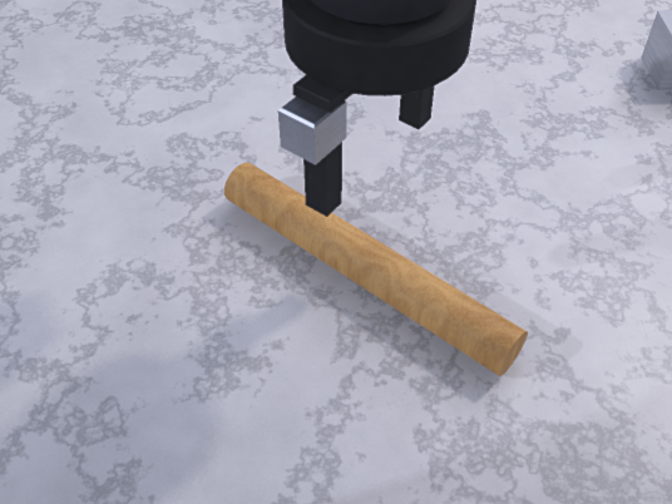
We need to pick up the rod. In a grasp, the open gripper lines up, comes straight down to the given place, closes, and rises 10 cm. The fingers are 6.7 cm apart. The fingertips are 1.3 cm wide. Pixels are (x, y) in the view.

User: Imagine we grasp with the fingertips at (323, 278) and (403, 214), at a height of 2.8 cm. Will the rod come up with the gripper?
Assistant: No
